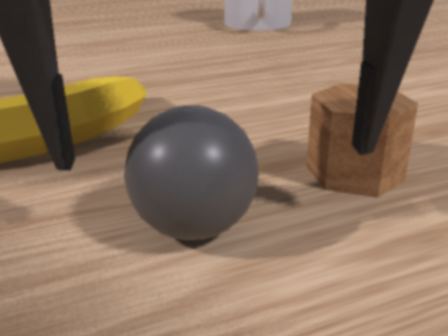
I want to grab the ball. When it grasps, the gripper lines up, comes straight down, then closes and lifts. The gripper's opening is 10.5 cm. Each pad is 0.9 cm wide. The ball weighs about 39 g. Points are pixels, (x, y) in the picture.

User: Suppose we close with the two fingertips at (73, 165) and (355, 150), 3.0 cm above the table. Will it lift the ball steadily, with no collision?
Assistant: Yes.
